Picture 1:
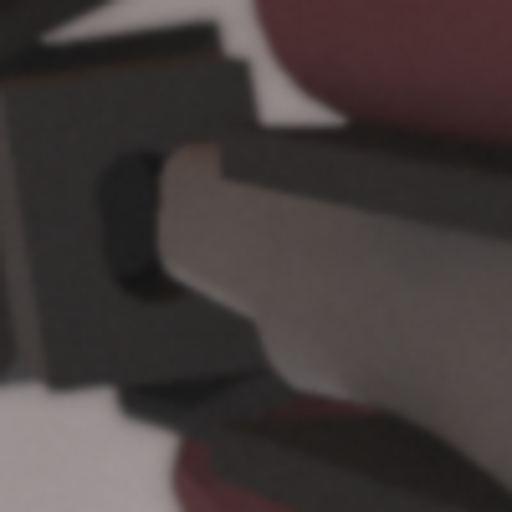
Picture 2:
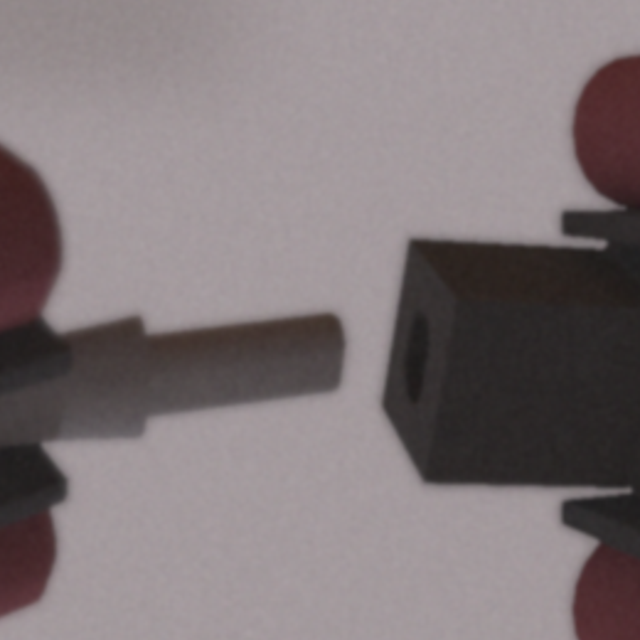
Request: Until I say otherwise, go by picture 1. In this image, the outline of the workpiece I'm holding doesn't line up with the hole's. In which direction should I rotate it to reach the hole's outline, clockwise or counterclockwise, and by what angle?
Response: Counterclockwise, 10°.

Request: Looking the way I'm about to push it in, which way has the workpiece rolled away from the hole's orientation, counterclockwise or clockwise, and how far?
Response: Clockwise, 10°.

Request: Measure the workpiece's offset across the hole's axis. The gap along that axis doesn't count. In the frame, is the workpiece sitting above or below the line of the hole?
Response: Above

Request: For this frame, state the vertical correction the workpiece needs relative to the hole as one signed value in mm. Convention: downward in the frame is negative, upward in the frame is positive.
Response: -0.9 mm

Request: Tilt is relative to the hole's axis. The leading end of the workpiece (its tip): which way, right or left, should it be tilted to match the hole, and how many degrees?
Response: Right, 9°

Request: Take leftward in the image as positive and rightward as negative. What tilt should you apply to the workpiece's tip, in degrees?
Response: -9°

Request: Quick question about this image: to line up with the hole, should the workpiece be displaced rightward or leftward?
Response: It should be displaced leftward.

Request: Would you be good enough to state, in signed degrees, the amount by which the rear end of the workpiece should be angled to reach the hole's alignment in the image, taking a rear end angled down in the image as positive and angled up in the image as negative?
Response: -4°
